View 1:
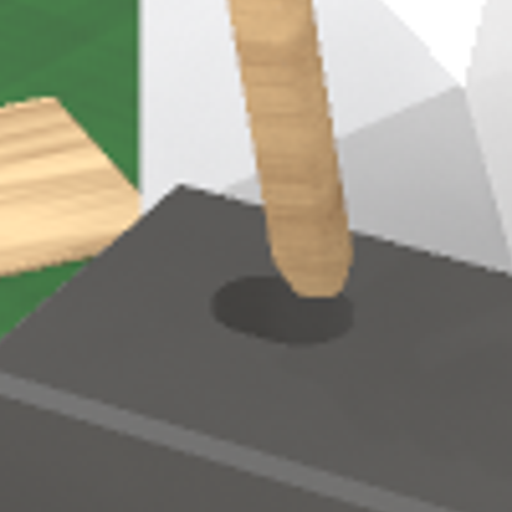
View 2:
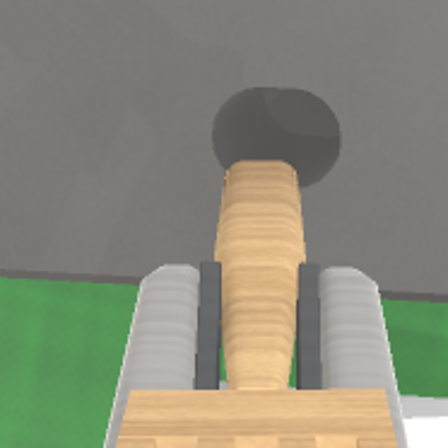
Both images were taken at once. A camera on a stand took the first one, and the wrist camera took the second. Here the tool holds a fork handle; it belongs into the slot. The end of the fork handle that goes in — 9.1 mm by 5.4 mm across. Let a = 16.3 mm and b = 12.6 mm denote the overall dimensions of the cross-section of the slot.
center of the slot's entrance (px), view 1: (283, 309)
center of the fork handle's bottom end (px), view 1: (318, 289)
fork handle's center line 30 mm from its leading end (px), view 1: (274, 30)
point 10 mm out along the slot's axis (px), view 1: (285, 227)
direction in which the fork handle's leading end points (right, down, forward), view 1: [0.17, 0.81, 0.56]
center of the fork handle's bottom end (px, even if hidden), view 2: (261, 176)
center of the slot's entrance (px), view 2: (276, 138)
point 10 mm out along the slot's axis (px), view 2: (261, 154)
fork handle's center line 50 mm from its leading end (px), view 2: (259, 272)
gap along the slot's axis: 1 mm
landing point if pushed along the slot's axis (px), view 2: (262, 175)
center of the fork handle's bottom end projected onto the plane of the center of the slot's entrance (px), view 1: (318, 293)
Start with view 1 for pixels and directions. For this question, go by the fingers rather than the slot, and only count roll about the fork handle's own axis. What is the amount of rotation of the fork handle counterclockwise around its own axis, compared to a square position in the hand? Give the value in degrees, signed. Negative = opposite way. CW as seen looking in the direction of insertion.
1
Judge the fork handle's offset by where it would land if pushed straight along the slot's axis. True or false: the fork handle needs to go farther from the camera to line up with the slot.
False
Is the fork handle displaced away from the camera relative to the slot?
Yes
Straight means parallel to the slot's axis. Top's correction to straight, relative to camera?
3° toward the camera.
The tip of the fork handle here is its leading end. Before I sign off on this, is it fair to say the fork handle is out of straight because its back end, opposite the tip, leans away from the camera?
Yes
